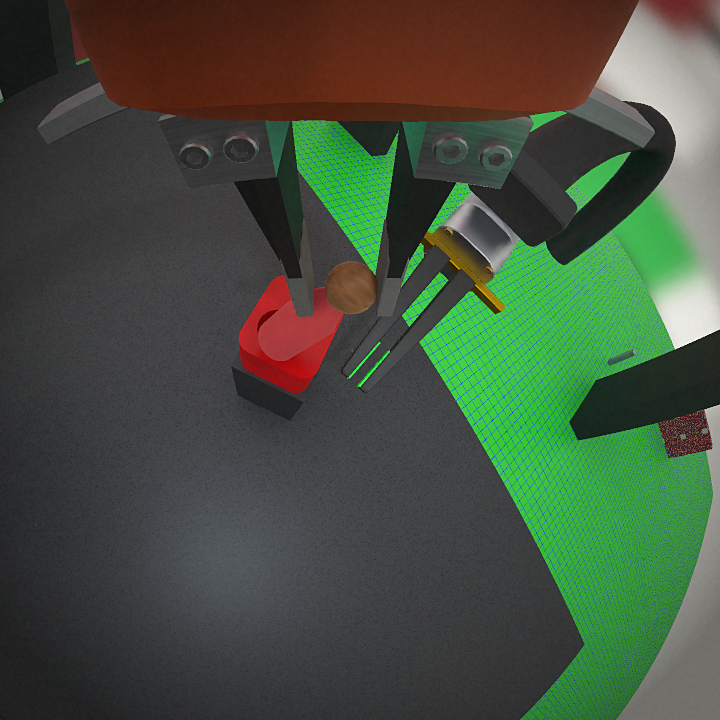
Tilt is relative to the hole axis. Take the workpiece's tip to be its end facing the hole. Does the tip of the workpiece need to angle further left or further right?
Further right

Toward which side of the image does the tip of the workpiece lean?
Left

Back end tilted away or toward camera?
away

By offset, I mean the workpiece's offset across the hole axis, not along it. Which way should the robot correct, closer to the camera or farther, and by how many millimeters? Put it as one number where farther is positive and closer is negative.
+11.2 mm

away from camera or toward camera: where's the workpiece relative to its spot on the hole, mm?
toward camera, 11.2 mm

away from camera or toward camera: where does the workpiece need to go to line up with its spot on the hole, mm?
away from camera, 11.2 mm
